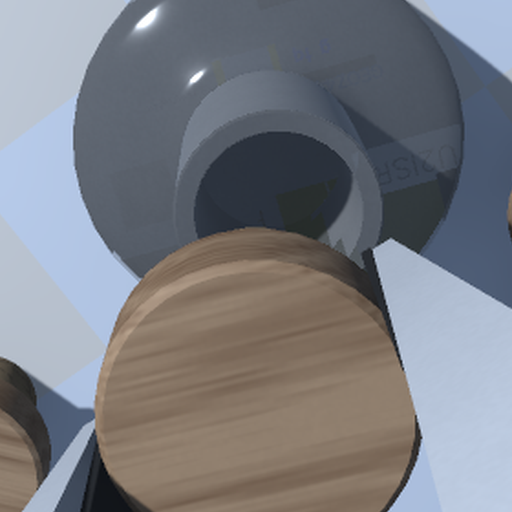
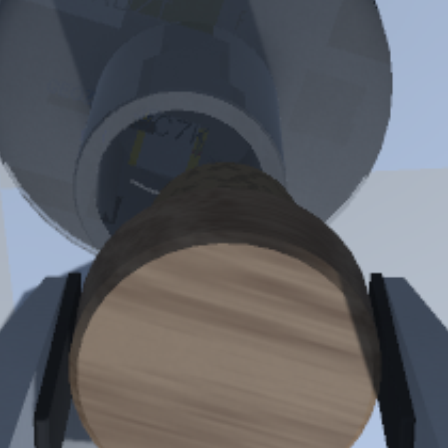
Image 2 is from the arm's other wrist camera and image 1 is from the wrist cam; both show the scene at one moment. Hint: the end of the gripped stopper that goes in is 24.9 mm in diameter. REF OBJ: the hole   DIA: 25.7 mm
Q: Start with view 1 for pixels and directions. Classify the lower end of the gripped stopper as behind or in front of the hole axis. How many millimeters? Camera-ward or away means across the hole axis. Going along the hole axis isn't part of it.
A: behind, 5.5 mm

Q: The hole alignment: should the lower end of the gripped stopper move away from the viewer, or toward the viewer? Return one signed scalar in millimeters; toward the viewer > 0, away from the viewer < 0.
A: +5.5

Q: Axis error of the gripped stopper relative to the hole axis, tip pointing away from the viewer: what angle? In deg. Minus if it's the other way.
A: +1

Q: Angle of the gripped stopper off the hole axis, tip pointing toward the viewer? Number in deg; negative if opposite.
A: -1

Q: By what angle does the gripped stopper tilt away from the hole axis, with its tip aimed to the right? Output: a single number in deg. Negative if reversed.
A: +1

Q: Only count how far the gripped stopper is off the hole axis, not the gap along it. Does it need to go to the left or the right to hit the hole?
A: right

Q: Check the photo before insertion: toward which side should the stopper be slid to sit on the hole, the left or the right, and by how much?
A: The right, 4.7 mm
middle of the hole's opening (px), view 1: x=278, y=213
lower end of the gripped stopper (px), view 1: x=255, y=303
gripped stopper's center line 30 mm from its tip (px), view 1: x=257, y=390
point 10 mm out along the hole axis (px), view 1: x=281, y=232
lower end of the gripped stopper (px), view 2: x=224, y=235
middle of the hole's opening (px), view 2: x=180, y=191
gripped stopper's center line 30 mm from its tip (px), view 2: x=225, y=342
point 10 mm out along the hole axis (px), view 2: x=177, y=216
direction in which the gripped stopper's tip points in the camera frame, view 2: [-0.03, -0.39, 0.92]
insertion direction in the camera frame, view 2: [-0.02, -0.37, 0.93]
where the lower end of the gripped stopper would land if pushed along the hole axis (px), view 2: x=224, y=173
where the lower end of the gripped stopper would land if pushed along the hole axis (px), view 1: x=251, y=251

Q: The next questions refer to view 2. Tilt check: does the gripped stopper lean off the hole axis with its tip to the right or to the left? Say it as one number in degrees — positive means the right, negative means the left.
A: -1

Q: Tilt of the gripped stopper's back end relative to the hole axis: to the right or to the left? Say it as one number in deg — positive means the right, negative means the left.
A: +1
